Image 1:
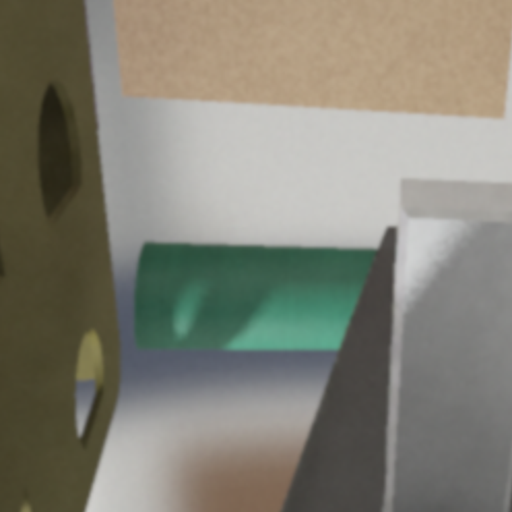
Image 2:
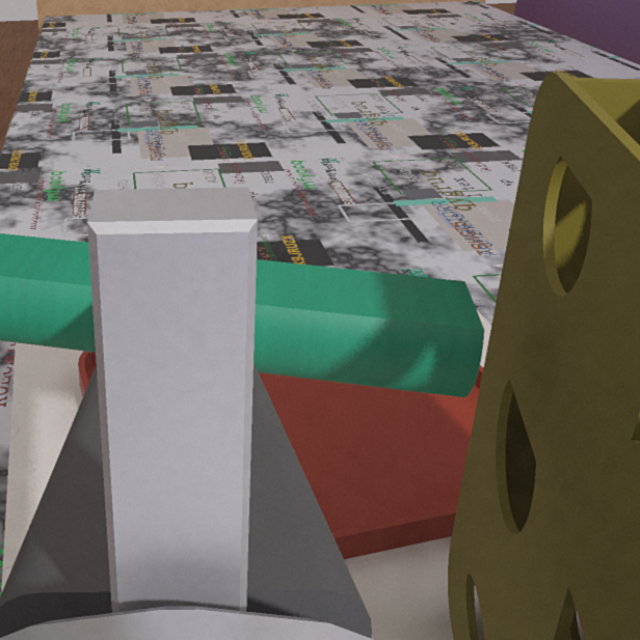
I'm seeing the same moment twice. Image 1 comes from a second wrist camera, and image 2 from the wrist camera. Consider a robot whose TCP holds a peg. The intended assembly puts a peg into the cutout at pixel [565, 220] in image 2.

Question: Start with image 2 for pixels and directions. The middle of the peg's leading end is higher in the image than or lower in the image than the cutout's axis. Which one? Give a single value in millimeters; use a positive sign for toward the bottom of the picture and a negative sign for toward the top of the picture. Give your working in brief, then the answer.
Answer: Leading end at [467, 335], cutout at [565, 220]
Gap along the axis ≈ 14.3 mm
Pushed straight in, it lands at [543, 341]
Its miss has a component of 122.5 px toward the bottom of the picture
Scale that way ≈ 5.22 px/mm
Offset = 122.5 / 5.22 = 23.5 mm
Final answer: 23.5
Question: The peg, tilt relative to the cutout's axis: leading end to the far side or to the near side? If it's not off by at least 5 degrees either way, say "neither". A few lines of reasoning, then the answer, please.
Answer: If it were straight, the peg would be seen about 79° from end-on
It's seen about 76° from end-on
Its rear end leans 79 - 76 = 3° to the near side, so its leading end points to the far side
Final answer: neither
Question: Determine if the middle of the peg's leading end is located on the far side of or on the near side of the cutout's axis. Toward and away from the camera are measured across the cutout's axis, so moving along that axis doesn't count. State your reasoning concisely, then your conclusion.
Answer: Image 2: leading end at [467, 335], cutout at [565, 220]
Image 1: leading end at [143, 297], cutout at [90, 389]
Let g be the gap along the axis, d the offset away from image 2's camera, and s the offset downward in image 2
s ≈ 23.5 mm
In image 2 it looks 15.7 mm out along the axis: 0.96 g + 0.28 d - 0.02 s = 15.7
In image 1 it looks -19.4 mm across the axis (down is positive): -0.87 d - 0.49 s = -19.4
Solving: g = 14.2 mm, d = 9.1 mm
Final answer: far side
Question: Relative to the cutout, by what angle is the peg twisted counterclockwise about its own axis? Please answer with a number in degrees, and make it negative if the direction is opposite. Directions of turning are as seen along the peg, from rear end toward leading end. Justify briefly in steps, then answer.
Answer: Across its leading end, its midline runs from [458, 376] to [476, 292]
Matched to the cutout, that would run from [457, 374] to [477, 293]
So it's rolled about 3° counterclockwise
Final answer: 3
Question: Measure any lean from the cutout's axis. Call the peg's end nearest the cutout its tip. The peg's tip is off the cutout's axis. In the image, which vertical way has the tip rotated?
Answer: Down
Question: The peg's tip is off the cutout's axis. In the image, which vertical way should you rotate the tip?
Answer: Up
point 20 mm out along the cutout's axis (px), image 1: [178, 383]
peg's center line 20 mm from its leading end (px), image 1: [234, 298]
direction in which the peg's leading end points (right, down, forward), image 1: [-0.98, -0.03, -0.18]
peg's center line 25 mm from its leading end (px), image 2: [340, 320]
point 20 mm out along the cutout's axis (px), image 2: [452, 213]
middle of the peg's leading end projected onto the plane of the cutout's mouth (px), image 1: [75, 300]
